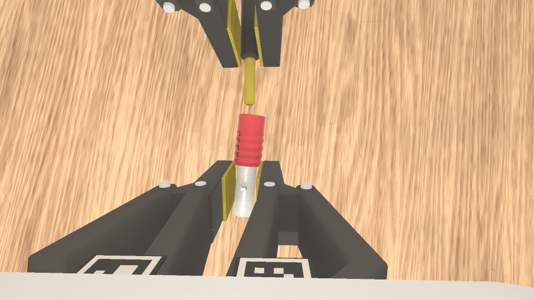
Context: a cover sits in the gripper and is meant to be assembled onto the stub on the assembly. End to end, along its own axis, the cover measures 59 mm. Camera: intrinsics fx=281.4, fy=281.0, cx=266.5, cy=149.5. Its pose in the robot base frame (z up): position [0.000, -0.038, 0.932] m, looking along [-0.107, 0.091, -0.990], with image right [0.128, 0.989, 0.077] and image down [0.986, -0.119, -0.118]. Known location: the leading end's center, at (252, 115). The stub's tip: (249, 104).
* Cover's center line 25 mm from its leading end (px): (248, 157)
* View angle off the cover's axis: 86°
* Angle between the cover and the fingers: 82°
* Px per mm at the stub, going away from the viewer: 0.4
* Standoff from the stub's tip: 5.3 mm
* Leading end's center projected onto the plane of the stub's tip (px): (252, 106)
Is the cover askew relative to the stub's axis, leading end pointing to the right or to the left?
Right
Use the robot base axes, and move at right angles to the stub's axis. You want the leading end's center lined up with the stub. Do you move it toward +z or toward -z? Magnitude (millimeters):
Unclear from this view: somewhere between 2.0 mm -z and 9.0 mm +z. A closer look or another angle would help.
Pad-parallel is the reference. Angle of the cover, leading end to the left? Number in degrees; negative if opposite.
-6
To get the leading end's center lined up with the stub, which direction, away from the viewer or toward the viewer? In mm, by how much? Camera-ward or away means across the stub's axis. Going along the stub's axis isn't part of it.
Hard to tell from this view: probably between 10.0 mm toward and 0.0 mm. A closer look or another angle would help.
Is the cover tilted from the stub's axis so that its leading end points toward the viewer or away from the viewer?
Toward
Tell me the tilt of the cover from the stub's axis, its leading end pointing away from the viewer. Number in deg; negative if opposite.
-8
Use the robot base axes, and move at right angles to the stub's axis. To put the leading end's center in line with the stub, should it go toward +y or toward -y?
-y
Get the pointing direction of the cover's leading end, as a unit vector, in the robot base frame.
[-0.96, 0.21, 0.18]
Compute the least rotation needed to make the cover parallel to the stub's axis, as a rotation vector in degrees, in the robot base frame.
[-1, -8, 5]
